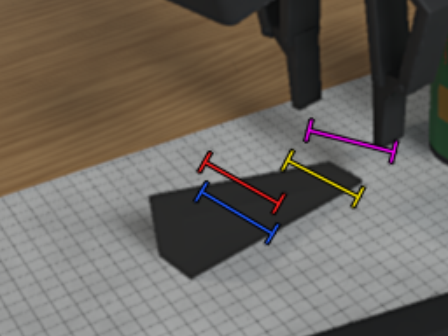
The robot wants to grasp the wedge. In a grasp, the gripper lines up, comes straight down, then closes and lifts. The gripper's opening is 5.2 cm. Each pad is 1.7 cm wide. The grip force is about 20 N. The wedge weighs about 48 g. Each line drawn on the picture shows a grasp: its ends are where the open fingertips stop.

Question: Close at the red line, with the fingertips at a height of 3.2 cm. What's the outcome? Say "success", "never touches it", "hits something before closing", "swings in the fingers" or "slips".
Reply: never touches it
